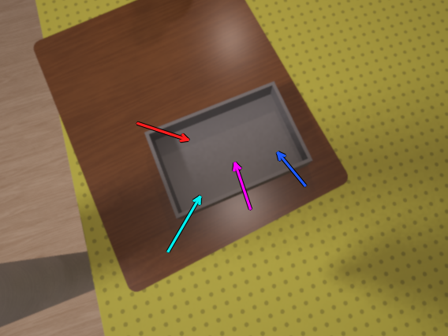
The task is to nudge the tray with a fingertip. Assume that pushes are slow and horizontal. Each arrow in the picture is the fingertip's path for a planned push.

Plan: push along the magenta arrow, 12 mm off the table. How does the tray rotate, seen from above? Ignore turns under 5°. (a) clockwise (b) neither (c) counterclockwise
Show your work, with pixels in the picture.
The push goes from (250, 208) to (235, 163).
In the picture, it goes mostly up.
The center of mass is at (228, 150).
The push's line passes through the center of mass.
Pushing up, through the center of mass, slides it with almost no turn.
Answer: b
